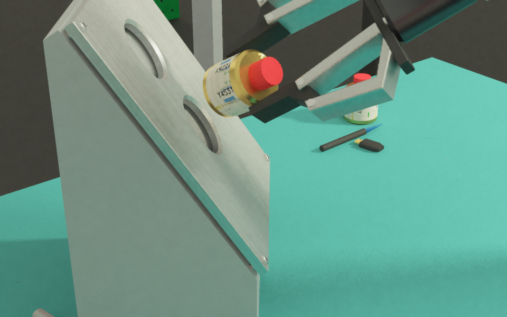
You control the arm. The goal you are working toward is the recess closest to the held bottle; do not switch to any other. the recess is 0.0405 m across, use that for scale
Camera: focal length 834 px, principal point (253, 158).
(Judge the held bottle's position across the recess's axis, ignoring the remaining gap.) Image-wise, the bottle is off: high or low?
High

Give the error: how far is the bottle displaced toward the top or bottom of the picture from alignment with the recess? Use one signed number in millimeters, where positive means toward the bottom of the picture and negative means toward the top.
-11.6 mm

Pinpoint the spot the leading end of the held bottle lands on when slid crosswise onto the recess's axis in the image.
(232, 107)

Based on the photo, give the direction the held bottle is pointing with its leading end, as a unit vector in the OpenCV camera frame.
[-0.65, 0.20, 0.73]

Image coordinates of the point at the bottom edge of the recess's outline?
(219, 151)

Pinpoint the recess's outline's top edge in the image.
(186, 98)

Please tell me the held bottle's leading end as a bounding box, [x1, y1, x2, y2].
[203, 68, 241, 115]

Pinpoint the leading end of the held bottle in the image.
(222, 91)

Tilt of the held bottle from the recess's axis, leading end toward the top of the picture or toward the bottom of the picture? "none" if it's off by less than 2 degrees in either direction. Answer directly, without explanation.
Up

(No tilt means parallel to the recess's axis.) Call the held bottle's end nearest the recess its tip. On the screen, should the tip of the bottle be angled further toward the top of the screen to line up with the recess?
No

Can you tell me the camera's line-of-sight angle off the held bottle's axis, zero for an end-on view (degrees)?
42 degrees

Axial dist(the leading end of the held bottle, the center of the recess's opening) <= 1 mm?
No

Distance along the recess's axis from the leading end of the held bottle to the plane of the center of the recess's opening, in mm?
22.8 mm

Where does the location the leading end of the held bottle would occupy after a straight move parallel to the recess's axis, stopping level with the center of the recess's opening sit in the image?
(193, 109)

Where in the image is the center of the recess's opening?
(203, 124)

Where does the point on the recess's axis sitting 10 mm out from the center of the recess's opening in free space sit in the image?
(215, 116)

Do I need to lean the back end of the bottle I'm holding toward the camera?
No.

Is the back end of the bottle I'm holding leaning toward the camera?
Yes.
